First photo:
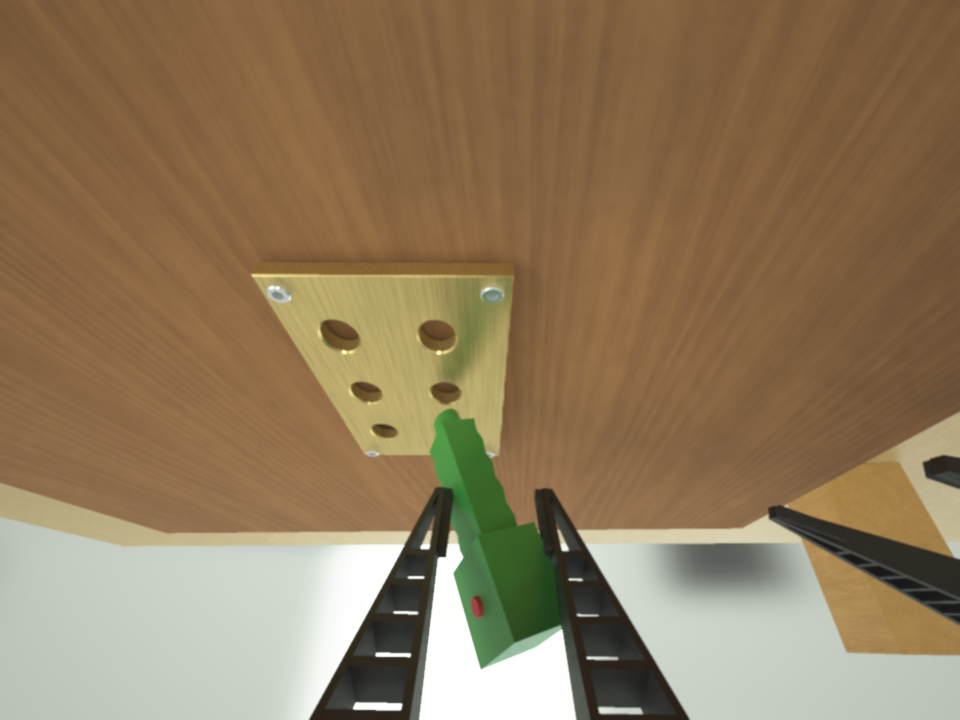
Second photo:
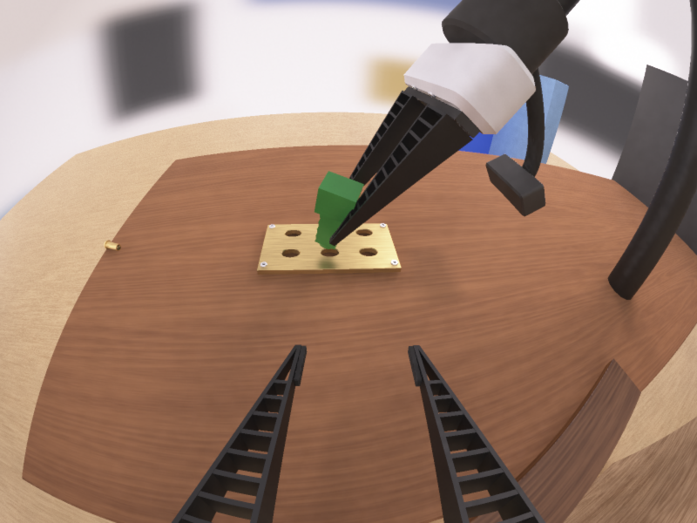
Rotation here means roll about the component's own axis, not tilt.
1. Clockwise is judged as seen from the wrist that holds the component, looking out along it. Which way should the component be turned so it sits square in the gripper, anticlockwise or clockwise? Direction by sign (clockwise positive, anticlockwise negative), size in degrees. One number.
-19.2

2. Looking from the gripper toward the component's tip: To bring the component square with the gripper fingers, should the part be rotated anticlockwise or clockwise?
anticlockwise

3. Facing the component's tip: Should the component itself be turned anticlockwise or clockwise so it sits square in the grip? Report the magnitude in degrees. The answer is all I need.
clockwise, 19.2°

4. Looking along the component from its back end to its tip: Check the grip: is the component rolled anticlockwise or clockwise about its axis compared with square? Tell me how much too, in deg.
clockwise, 19.2°
